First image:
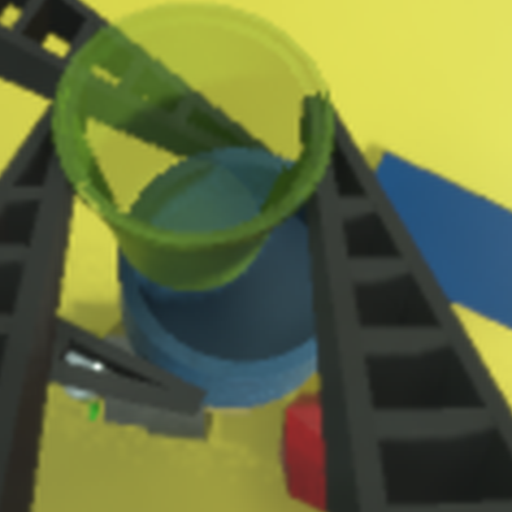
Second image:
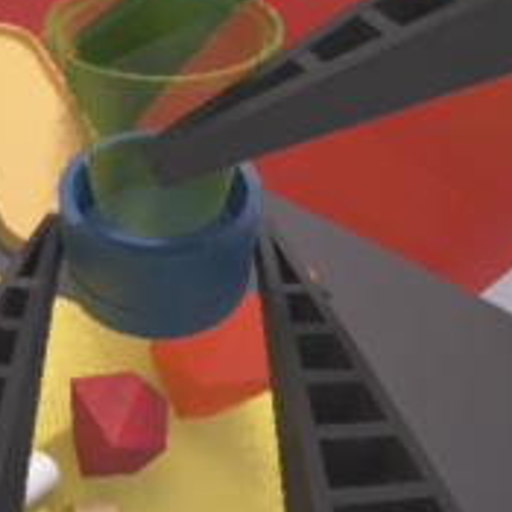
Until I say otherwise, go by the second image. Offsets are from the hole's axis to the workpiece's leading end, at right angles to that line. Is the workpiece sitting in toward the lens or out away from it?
in
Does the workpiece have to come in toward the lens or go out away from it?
out
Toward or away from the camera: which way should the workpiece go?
Away from the camera
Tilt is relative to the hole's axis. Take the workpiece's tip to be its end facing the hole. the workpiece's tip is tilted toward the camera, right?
no
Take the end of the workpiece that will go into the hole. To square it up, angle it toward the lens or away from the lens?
Toward the lens
